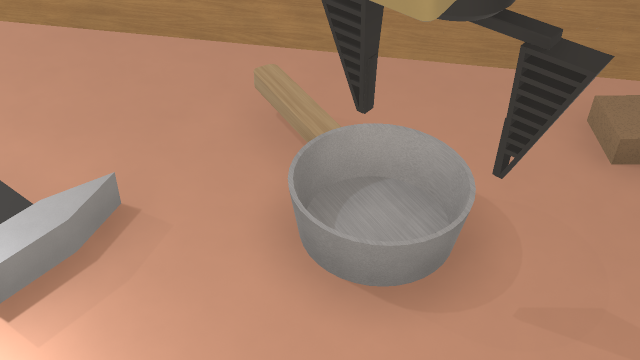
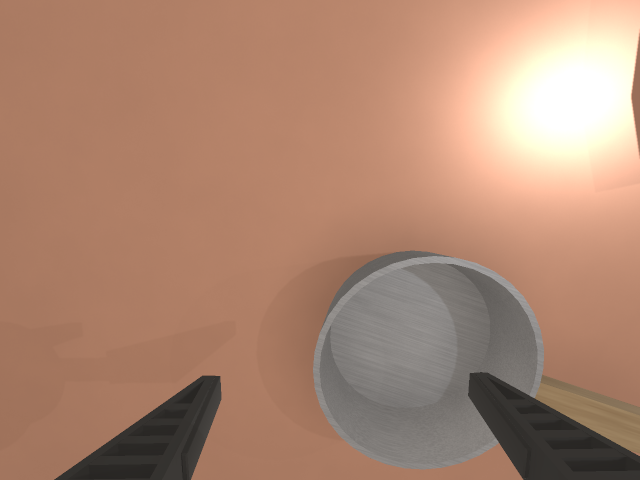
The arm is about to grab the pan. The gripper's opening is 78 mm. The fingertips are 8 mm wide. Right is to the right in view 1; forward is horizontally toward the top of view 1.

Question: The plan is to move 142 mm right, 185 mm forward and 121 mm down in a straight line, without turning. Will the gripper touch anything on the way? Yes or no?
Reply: Yes
